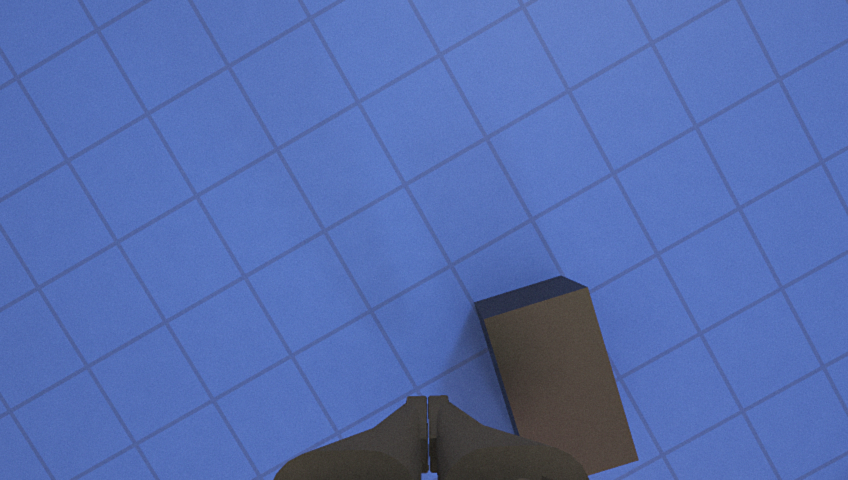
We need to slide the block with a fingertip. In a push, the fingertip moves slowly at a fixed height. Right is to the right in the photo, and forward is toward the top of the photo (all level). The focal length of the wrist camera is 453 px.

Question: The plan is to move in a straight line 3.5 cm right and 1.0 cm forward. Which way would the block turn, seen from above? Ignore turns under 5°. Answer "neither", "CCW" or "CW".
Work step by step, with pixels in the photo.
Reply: The push goes from (427, 410) to (534, 381).
In the photo, it goes mostly right.
The center of mass is at (549, 375).
The push's line passes through the center of mass.
Pushing right, through the center of mass, slides it with almost no turn.
Answer: neither

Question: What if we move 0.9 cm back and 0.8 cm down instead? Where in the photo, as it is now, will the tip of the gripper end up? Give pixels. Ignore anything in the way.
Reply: (427, 425)

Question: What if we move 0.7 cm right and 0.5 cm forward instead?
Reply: (449, 395)

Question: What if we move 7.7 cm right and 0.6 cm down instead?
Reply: (652, 403)
